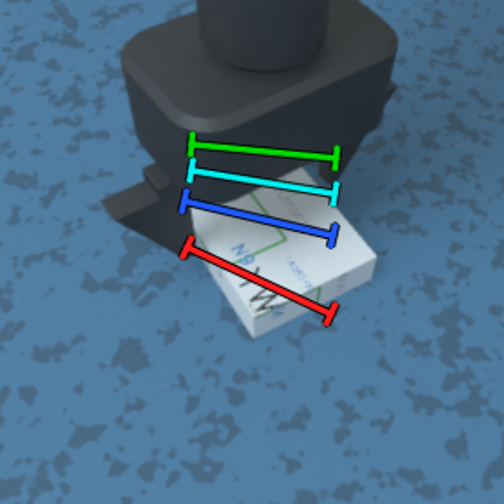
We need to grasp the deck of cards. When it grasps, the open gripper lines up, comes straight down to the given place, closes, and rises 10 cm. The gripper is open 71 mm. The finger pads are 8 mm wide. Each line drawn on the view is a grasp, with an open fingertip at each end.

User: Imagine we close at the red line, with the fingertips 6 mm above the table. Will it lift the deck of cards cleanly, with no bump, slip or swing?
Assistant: No
